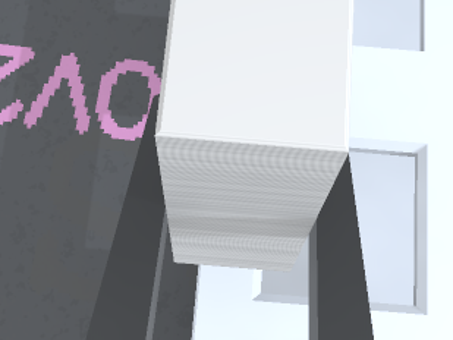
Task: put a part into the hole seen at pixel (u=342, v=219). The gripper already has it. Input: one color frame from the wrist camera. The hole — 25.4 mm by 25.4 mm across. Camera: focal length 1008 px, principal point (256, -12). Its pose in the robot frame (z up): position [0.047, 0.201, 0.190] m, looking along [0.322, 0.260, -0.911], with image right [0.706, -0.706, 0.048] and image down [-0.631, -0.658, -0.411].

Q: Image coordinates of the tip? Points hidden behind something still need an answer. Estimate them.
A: (236, 209)

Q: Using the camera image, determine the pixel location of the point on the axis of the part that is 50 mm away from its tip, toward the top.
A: (250, 110)

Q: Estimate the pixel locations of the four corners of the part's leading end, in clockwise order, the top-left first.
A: (188, 153), (293, 162), (286, 269), (177, 260)

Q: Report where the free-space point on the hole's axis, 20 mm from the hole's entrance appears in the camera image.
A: (359, 191)

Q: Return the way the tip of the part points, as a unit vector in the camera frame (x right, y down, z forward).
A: [-0.05, 0.42, 0.91]

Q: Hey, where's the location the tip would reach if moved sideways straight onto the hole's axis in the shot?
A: (352, 204)

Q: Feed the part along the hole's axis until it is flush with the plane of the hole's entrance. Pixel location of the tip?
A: (234, 224)

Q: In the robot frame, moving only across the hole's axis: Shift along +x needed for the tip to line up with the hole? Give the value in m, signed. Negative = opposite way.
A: 0.0134

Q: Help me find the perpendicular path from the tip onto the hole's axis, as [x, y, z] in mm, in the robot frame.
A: [13.4, -11.9, 0.0]

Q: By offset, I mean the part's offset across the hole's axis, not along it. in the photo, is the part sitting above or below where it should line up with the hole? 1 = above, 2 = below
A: 2

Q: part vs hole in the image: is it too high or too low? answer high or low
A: low

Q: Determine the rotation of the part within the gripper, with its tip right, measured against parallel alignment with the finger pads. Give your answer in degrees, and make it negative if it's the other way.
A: 0

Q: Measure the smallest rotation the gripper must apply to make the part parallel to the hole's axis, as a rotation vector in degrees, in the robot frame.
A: [0, 0, 0]

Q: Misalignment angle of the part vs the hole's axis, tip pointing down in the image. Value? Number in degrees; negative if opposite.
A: 0

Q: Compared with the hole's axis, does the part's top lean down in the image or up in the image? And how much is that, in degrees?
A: 0 degrees
